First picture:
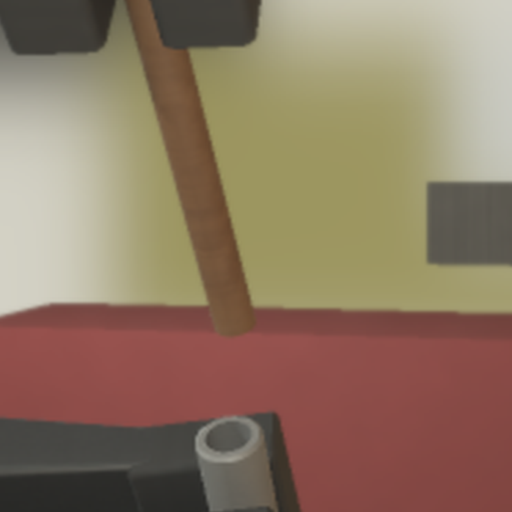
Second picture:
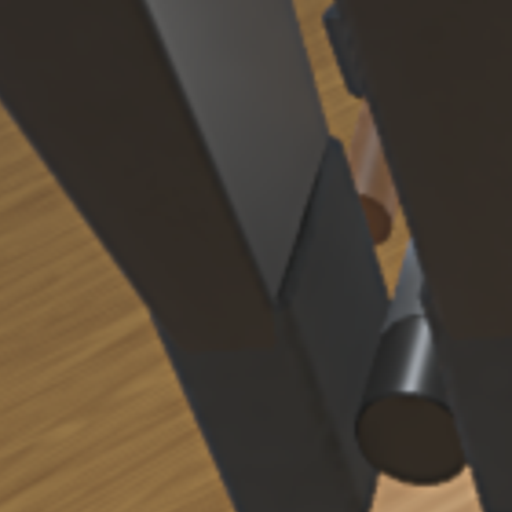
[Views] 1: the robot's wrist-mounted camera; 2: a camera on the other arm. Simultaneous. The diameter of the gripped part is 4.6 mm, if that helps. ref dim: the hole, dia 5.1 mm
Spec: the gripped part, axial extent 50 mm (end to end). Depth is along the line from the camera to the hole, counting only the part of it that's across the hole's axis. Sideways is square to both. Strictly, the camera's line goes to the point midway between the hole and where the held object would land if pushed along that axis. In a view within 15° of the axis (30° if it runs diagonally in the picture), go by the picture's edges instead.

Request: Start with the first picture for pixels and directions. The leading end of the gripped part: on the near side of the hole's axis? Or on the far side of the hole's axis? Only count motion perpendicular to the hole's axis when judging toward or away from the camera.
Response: Far side

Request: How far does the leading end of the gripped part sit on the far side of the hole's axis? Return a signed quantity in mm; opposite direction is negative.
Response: 8.8

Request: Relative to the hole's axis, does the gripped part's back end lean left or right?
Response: Left

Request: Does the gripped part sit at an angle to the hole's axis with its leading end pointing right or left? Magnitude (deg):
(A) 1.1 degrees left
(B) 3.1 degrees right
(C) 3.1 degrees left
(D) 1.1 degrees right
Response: B
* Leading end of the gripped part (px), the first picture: (235, 324)
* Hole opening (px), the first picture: (228, 436)
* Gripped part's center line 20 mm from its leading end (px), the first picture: (194, 168)
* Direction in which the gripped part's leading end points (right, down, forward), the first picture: [0.09, 0.80, 0.60]
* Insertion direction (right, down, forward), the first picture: [0.04, 0.80, 0.60]
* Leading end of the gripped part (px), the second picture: (362, 220)
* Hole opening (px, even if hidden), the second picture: (461, 253)
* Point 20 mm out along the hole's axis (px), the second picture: (493, 127)
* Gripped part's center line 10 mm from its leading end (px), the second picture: (380, 152)
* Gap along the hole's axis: 8.3 mm
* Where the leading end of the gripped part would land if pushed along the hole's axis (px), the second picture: (343, 276)
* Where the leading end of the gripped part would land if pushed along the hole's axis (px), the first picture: (246, 381)

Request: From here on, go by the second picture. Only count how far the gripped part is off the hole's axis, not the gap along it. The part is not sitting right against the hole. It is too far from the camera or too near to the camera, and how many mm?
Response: Too far from the camera, by 5.6 mm.

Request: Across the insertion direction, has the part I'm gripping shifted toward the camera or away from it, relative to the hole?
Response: It has shifted away from the camera.
